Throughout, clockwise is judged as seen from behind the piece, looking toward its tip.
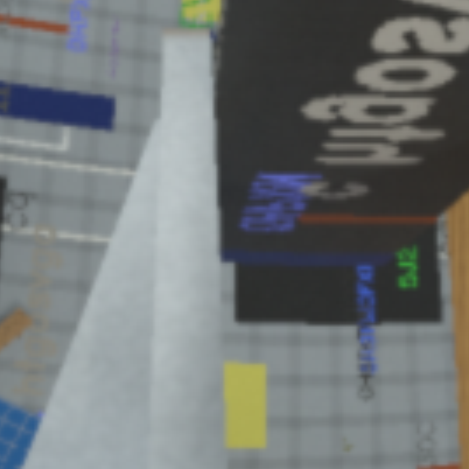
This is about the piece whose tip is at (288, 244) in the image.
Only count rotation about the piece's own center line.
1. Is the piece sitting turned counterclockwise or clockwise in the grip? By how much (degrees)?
Clockwise, 4°

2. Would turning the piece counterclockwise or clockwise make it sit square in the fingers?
Counterclockwise
